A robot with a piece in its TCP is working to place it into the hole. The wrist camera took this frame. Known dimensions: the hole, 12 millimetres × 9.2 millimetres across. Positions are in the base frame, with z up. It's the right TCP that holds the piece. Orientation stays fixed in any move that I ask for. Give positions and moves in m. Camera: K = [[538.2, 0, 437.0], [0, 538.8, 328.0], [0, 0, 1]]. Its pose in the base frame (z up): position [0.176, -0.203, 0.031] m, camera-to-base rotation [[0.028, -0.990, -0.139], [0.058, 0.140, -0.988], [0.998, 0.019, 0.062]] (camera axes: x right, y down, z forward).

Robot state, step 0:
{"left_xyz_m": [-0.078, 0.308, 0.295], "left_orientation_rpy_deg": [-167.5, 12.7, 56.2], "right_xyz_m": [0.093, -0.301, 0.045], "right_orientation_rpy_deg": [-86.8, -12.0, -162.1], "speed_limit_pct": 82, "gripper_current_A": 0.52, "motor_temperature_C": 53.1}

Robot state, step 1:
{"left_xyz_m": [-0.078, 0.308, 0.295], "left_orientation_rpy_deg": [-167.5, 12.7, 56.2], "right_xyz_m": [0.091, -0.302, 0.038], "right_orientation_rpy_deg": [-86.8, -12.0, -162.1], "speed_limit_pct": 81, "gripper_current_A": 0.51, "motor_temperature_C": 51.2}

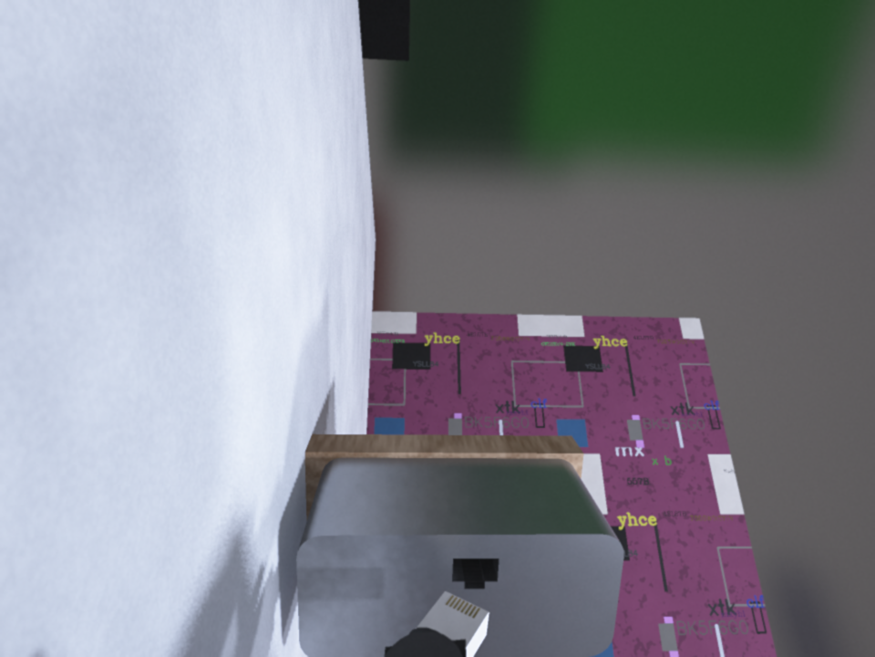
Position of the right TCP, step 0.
[0.093, -0.301, 0.045]
